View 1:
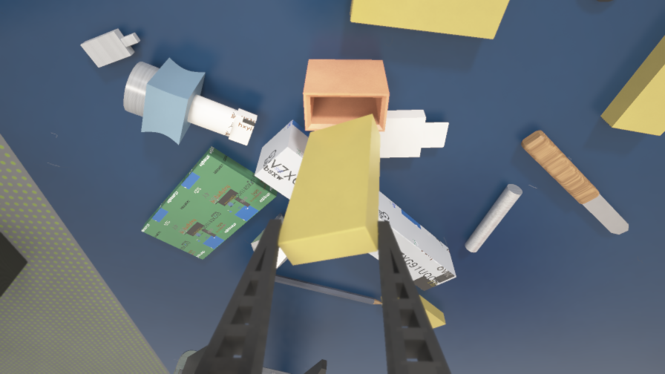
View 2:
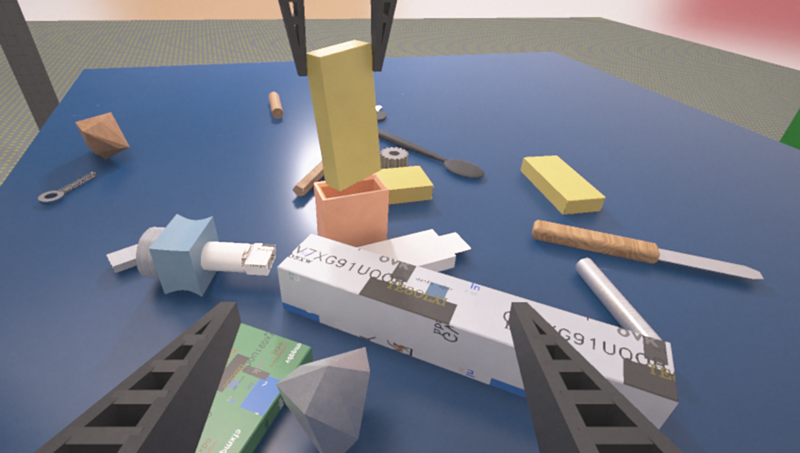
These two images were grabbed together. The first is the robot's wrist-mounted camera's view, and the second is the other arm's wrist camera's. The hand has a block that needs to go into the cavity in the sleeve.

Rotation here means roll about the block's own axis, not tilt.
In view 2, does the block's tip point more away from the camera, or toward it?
away
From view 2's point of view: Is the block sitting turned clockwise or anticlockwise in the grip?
anticlockwise
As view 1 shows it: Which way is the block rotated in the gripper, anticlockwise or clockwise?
anticlockwise
